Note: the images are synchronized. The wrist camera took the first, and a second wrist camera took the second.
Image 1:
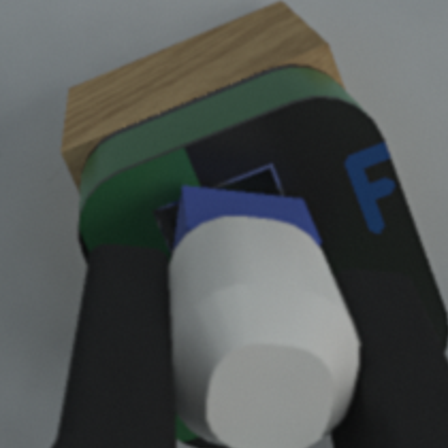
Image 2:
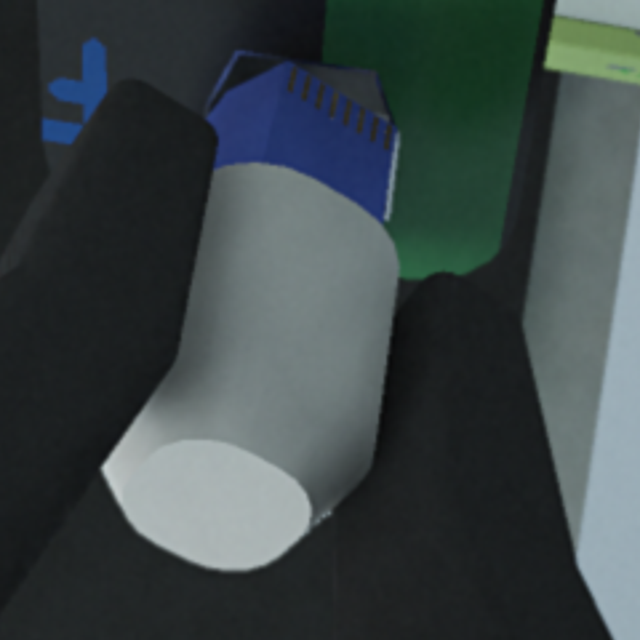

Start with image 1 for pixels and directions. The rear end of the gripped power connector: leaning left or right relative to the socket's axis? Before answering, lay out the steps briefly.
Tip at (234, 242)
30 mm back along its center line: (258, 349)
If it were straight, that would be at (267, 345)
The difference has a component of 10.1 px left
At about 9.41 px/mm, that's 10.1 / 9.41 = 1.1 mm
Its rear end leans asin(1.1 / 30) = 2° that way, so its tip points right
=> left
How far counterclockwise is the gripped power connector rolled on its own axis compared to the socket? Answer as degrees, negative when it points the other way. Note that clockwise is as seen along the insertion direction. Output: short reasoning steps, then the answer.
Across its tip, its midline runs from (175, 235) to (293, 249)
Matched to the socket, that would run from (178, 263) to (290, 221)
So it's rolled about 29° clockwise
=> -29
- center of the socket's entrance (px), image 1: (232, 238)
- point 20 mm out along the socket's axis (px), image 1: (252, 300)
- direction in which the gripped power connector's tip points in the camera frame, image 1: [0.06, -0.32, 0.95]
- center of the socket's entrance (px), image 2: (300, 134)
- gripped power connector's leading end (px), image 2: (296, 147)
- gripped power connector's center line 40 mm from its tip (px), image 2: (216, 501)
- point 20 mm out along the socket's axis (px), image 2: (256, 287)
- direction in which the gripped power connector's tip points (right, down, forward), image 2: [0.12, -0.62, 0.78]
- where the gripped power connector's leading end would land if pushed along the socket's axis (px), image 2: (300, 135)
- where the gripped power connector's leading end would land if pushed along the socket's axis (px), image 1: (232, 237)
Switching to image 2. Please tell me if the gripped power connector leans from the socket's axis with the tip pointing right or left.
left
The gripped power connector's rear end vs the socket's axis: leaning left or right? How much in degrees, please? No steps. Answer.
right, 2°
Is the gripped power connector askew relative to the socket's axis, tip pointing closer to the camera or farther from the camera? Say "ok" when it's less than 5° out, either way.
ok
